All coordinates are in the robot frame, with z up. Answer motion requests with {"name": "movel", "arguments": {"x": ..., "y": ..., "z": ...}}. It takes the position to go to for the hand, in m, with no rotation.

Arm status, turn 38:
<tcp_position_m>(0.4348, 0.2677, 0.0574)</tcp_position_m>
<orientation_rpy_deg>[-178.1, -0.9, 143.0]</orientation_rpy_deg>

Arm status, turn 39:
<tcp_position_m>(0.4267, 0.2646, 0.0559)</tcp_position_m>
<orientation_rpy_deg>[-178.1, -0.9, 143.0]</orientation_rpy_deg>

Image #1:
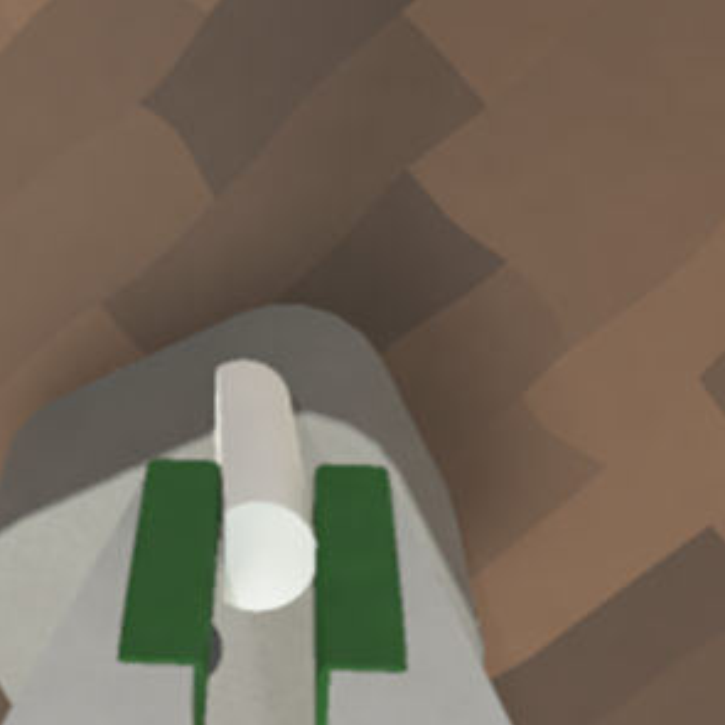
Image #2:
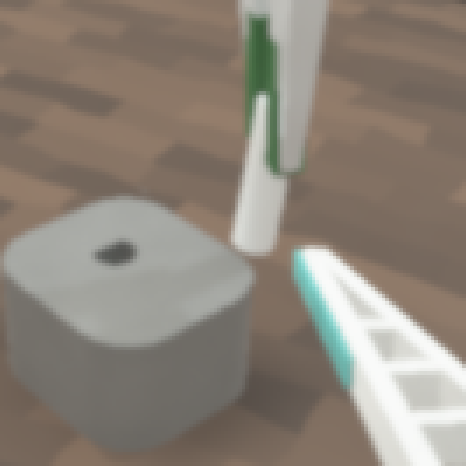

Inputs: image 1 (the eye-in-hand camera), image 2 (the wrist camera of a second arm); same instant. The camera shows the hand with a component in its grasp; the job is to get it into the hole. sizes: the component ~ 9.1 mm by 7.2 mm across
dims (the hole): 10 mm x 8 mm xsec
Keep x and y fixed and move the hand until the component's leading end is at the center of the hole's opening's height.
{"name": "movel", "arguments": {"x": 0.4267, "y": 0.2646, "z": 0.0532}}
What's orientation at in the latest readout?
[-178.1, -0.9, 143.0]
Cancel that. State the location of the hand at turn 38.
(0.4348, 0.2677, 0.0574)
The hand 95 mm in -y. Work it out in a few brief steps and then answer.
Now at (0.4267, 0.2646, 0.0559)
Move by (0.0000, -0.0950, 0.0000)
x: 0.4267 + 0.0000 = 0.4267
y: 0.2646 - 0.0950 = 0.1696
z: 0.0559 + 0.0000 = 0.0559
Answer: {"name": "movel", "arguments": {"x": 0.4267, "y": 0.1696, "z": 0.0559}}
